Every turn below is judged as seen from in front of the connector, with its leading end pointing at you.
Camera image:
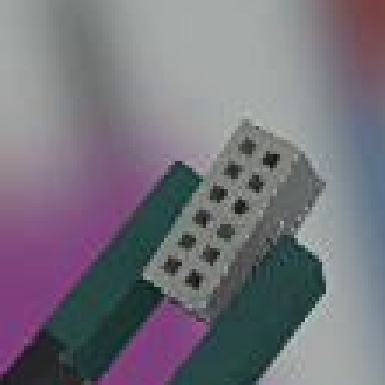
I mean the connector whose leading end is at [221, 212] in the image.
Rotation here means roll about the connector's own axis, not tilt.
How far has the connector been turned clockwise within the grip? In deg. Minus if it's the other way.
-5
